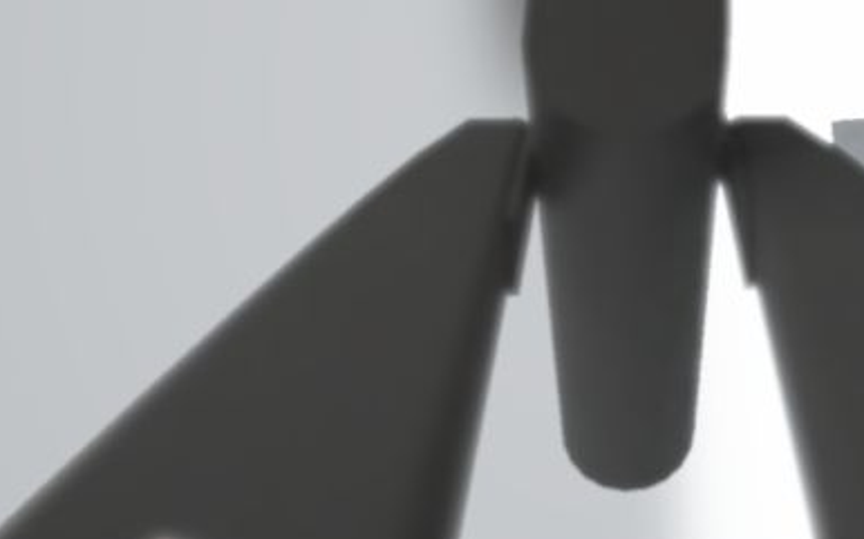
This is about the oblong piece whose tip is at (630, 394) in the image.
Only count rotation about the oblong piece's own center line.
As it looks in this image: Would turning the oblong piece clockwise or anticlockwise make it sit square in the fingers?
Anticlockwise
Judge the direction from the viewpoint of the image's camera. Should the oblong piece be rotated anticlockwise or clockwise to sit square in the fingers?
Anticlockwise
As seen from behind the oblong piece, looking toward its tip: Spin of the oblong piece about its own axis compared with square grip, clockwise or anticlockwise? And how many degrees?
Clockwise, 3.5°
